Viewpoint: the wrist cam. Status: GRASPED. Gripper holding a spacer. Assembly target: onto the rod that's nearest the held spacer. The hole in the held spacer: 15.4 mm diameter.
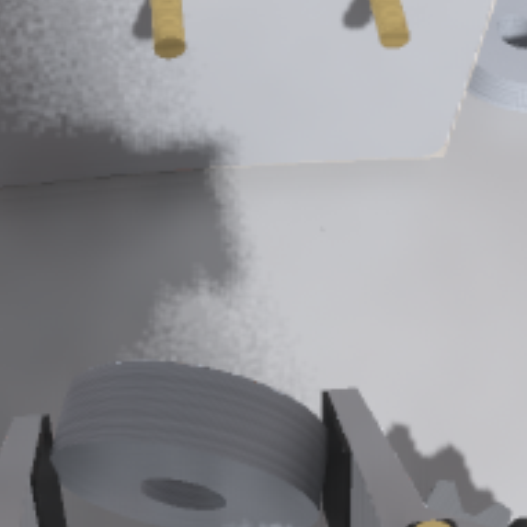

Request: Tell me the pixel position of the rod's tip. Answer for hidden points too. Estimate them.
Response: (169, 48)

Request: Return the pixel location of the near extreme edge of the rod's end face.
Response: (169, 37)

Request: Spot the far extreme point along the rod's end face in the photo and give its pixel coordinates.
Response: (170, 58)

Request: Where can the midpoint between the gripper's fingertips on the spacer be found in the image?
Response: (190, 463)

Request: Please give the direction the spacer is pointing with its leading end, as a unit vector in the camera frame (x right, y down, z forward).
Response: [0.17, -0.92, 0.35]

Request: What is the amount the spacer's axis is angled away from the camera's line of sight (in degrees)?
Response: 68.6°

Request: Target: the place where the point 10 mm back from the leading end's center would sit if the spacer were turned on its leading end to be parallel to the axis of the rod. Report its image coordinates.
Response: (202, 475)

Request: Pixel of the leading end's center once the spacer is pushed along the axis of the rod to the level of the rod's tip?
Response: (166, 48)

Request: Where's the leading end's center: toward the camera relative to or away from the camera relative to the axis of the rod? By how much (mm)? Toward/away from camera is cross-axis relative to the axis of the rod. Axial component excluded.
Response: Away, 0.1 mm

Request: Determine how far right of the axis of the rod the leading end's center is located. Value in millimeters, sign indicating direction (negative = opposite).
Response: -0.7

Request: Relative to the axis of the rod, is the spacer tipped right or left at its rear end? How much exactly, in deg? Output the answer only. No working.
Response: Left, 15.7°
